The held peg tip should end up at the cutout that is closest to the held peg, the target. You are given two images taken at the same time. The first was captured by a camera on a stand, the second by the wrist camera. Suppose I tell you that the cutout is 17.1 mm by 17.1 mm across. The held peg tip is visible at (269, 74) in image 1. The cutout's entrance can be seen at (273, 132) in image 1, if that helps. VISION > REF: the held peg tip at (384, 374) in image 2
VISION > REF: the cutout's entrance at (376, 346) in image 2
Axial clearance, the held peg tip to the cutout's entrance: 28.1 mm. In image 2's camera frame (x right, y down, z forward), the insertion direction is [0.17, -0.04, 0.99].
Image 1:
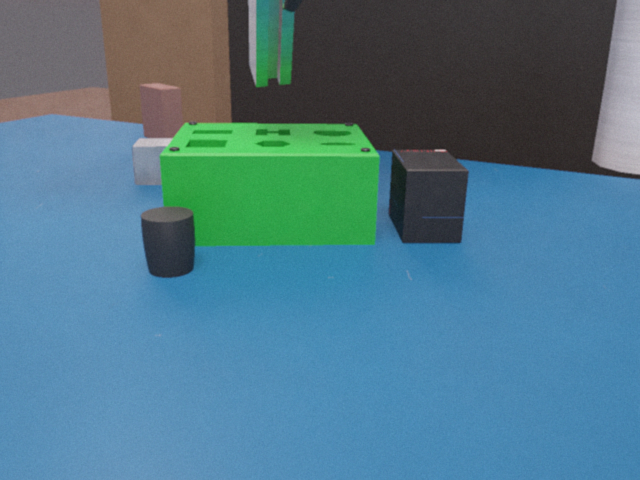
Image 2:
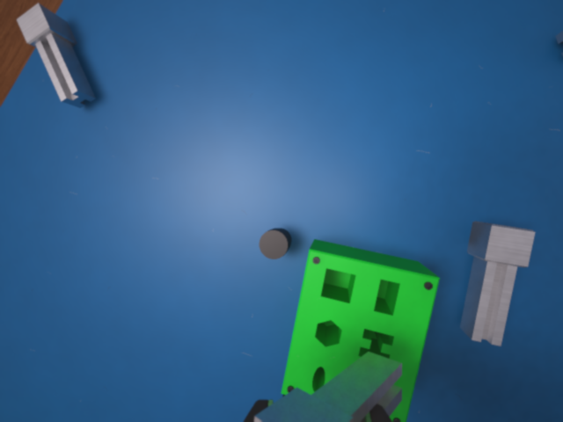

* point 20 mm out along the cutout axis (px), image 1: (272, 91)
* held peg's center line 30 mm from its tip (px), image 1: (270, 19)
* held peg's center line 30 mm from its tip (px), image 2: (353, 404)
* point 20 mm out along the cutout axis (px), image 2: (381, 367)
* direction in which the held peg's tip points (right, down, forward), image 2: [0.67, 0.04, 0.74]
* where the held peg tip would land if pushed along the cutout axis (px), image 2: (375, 344)
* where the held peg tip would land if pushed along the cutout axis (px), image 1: (270, 132)
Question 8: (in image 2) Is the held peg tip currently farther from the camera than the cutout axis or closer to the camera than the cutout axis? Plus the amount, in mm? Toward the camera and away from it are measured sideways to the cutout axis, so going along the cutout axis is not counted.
closer, 1.3 mm
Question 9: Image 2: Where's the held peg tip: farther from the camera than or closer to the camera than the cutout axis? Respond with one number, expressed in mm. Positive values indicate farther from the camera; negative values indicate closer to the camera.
-1.3
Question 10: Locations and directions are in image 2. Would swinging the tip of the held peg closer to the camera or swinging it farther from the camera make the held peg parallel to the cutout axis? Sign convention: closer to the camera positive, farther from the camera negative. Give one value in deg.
14
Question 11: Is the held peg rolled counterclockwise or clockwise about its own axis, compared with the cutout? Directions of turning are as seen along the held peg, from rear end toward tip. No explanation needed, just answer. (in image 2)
counterclockwise
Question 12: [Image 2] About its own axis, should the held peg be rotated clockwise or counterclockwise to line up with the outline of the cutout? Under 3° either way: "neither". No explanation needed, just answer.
clockwise
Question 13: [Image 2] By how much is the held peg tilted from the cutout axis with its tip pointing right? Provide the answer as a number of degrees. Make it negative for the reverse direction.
30
